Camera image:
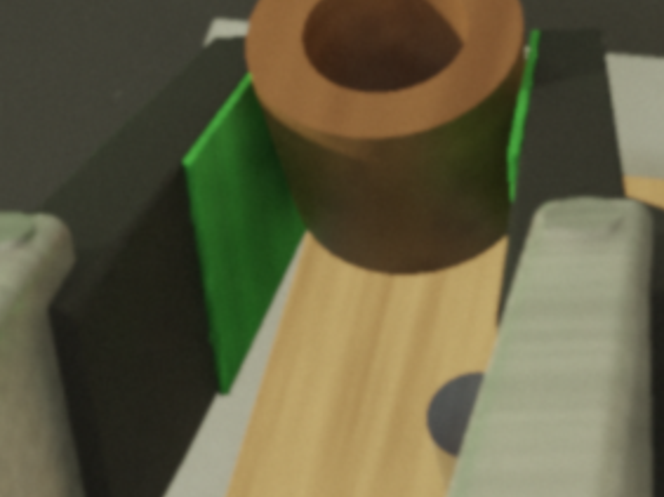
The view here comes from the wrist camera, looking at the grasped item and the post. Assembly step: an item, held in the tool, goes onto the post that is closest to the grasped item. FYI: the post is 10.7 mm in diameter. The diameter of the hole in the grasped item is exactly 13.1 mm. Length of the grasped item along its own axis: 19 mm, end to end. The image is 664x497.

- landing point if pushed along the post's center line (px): [462, 378]
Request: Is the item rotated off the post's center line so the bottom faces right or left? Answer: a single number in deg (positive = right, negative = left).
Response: 0
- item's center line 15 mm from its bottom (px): [393, 66]
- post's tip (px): [475, 414]
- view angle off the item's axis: 37°
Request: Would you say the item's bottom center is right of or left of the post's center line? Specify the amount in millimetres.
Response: left, 0.5 mm
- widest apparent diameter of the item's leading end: 245 px
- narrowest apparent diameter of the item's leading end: 190 px
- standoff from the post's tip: 37.9 mm
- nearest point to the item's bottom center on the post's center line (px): [432, 216]
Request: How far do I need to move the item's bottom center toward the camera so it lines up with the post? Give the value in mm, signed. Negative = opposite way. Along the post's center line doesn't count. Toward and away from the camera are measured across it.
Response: 4.8
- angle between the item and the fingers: 59°
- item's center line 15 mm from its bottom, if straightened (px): [392, 66]
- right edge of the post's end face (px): [523, 402]
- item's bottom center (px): [417, 175]
